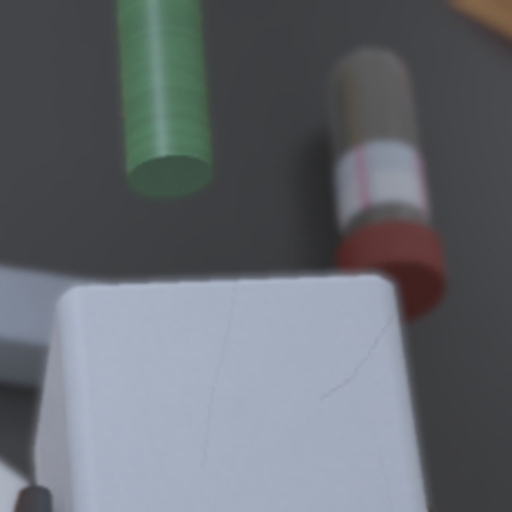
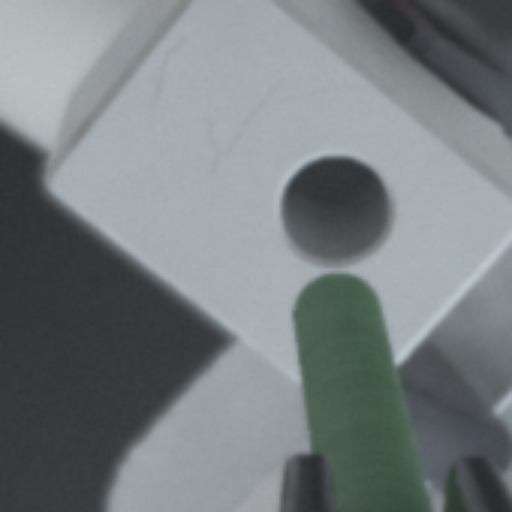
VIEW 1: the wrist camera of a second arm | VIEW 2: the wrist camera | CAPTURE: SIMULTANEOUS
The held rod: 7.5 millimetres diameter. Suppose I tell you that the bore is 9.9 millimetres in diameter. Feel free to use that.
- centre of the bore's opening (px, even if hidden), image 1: (220, 351)
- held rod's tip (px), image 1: (170, 176)
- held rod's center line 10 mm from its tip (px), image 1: (163, 76)
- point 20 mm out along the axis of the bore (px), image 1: (198, 147)
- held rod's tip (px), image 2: (337, 314)
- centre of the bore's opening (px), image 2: (334, 210)
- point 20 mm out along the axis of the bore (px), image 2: (342, 286)
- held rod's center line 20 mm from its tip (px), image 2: (355, 406)
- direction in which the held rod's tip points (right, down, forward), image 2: [-0.01, -0.43, 0.90]
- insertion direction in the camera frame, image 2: [0.03, -0.44, 0.90]
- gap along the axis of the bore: 0.0157 m
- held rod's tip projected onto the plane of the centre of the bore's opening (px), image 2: (331, 253)
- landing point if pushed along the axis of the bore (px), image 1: (187, 341)
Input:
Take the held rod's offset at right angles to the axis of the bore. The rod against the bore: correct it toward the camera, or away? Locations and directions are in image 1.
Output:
away
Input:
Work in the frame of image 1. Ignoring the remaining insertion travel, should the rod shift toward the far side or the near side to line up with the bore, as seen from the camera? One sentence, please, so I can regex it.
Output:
It should shift toward the far side.
